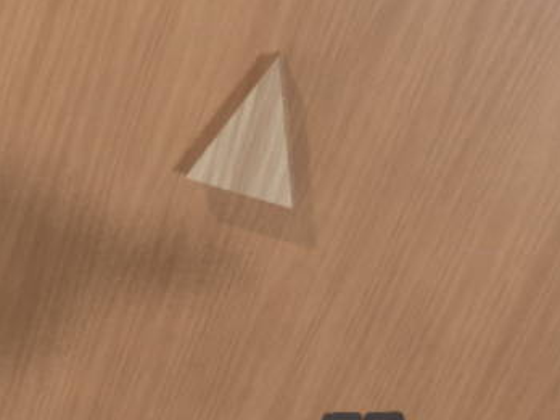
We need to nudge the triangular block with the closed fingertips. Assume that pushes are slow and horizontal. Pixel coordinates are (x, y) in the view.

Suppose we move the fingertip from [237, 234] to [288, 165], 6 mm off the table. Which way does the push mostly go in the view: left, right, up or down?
up

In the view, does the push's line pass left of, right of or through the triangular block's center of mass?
Right of it

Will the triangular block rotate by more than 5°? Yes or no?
Yes
